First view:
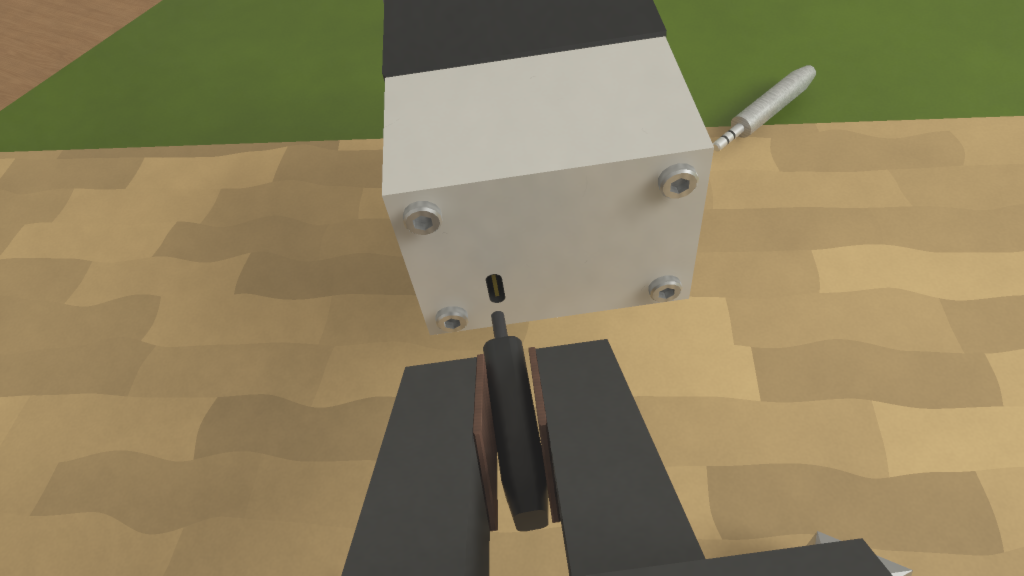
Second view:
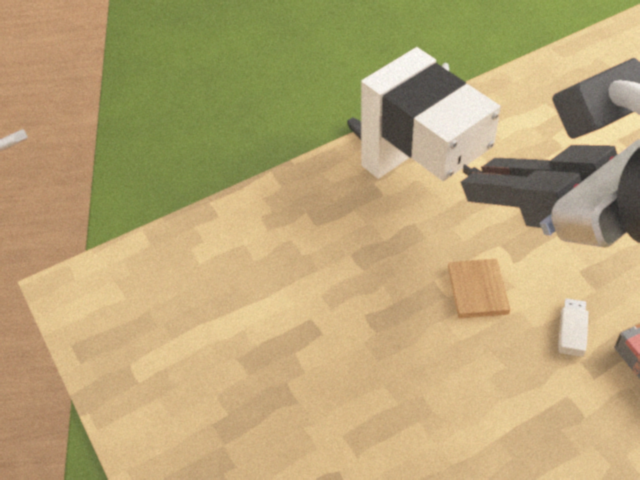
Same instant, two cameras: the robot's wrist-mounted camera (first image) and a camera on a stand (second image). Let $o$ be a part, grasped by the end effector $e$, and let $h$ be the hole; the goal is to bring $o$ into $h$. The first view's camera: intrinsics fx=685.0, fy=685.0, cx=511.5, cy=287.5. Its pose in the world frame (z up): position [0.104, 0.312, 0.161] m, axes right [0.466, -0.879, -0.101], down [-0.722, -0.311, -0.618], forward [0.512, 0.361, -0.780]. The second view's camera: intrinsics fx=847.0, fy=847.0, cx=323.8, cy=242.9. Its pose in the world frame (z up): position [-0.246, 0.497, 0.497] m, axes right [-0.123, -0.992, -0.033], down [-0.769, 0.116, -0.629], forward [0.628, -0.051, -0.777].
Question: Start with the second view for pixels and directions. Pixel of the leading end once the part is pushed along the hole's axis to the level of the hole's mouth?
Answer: (458, 164)
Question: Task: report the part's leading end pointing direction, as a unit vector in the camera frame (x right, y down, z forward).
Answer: [-0.68, -0.53, 0.50]
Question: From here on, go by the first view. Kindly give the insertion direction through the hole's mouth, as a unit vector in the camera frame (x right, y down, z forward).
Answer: [-0.10, -0.77, 0.63]
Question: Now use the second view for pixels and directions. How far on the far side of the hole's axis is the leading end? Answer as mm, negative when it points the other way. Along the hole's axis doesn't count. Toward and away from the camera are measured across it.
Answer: +3.4
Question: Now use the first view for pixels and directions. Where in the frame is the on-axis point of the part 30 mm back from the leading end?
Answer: (522, 465)
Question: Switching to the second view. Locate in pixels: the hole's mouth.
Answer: (459, 160)
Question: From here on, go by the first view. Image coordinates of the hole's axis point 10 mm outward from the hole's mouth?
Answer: (500, 331)
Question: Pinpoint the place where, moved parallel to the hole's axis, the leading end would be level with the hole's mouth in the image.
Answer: (496, 303)
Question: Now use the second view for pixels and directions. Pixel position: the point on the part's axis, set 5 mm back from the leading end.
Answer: (468, 171)
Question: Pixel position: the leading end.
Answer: (463, 168)
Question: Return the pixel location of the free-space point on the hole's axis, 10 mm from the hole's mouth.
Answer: (469, 167)
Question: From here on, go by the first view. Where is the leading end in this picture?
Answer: (499, 323)
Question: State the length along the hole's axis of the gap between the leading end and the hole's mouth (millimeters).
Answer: 4.9 mm
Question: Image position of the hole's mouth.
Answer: (495, 288)
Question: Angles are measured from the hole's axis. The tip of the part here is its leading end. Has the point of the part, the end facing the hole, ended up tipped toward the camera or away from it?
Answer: Away from it
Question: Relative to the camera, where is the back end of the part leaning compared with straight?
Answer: Toward the camera
